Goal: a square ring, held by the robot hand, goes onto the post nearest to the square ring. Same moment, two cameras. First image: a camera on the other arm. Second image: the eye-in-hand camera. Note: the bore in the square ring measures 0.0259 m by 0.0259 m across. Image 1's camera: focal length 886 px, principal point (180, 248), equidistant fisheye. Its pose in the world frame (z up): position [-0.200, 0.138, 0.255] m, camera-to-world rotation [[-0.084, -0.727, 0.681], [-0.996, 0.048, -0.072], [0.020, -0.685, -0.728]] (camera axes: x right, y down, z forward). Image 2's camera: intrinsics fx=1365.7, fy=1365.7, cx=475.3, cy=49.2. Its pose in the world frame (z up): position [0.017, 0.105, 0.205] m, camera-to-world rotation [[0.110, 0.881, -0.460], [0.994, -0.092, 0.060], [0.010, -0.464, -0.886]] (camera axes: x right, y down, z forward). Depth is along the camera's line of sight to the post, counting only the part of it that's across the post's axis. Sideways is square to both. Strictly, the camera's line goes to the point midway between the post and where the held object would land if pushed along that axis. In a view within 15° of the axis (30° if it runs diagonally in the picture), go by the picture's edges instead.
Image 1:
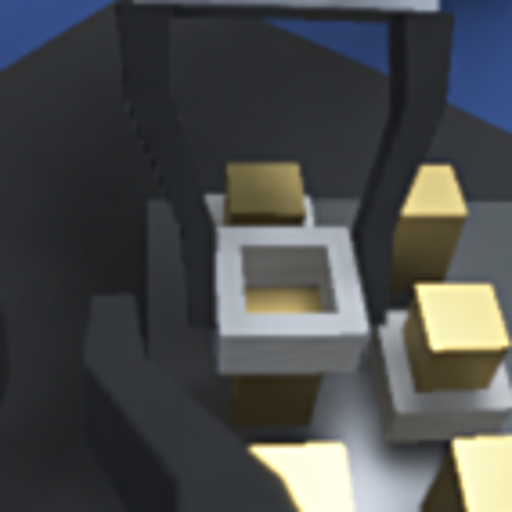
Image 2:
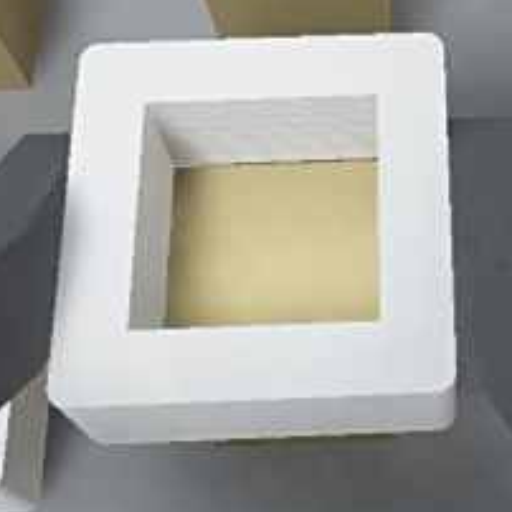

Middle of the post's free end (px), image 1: (282, 318)
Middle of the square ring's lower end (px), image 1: (281, 317)
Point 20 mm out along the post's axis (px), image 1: (289, 273)
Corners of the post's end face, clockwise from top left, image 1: (237, 286), (318, 285), (328, 351), (242, 352)
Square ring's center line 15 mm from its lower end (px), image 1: (286, 284)
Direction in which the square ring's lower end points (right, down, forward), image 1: [-0.02, 0.69, 0.73]
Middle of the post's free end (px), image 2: (275, 262)
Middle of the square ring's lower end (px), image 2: (277, 262)
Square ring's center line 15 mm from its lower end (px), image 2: (261, 217)
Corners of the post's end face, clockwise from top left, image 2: (174, 167), (381, 160), (384, 364), (161, 373)
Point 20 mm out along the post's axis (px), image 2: (252, 201)
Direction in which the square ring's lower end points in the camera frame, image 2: [-0.01, 0.46, 0.89]
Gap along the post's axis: 0.02 cm
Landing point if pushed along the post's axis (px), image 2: (277, 262)
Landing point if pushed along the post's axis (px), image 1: (281, 318)

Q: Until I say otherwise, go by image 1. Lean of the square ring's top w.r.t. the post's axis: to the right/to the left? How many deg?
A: 0 degrees

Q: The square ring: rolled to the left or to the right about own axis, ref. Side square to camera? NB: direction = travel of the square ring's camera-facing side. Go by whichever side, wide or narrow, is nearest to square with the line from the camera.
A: Right
